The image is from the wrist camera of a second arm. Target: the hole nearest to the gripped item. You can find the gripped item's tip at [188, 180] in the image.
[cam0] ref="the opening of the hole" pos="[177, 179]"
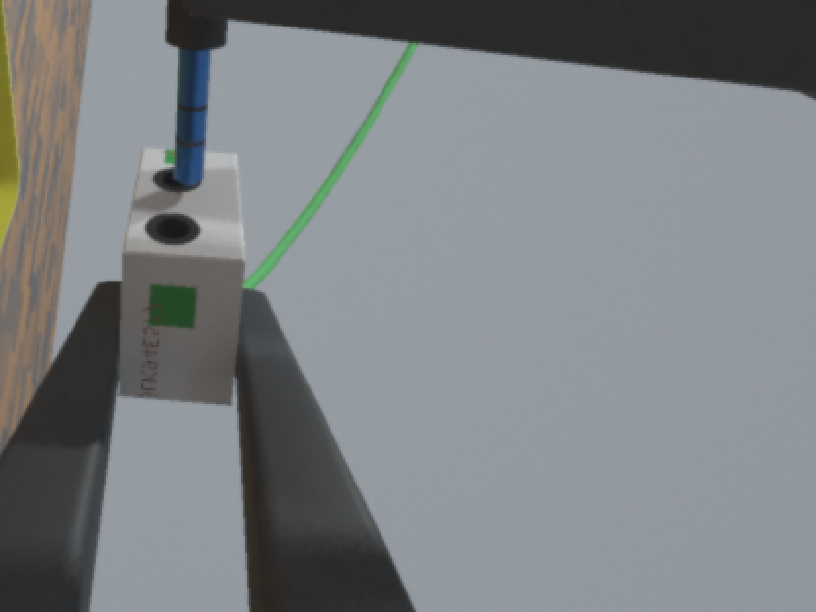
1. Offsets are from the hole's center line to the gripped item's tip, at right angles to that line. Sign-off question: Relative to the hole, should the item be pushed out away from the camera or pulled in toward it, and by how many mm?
Out away from the camera, 3.5 mm
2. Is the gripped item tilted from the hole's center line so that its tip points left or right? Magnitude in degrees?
Right, 0.4 degrees
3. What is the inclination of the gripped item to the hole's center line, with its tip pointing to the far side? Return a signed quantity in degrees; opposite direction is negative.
-2.8
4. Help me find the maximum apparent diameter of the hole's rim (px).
32 px
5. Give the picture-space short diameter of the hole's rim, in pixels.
16 px
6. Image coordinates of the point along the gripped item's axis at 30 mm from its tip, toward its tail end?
[195, 41]
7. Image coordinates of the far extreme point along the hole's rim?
[177, 171]
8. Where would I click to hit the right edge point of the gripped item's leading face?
[198, 181]
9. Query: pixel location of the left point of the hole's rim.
[161, 178]
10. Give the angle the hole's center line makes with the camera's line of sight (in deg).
59.7 degrees
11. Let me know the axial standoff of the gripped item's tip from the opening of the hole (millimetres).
2.0 mm
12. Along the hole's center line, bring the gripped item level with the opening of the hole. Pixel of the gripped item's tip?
[187, 188]
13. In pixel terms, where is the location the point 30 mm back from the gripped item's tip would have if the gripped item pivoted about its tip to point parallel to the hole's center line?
[196, 43]
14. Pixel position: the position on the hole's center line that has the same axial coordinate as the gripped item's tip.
[177, 171]
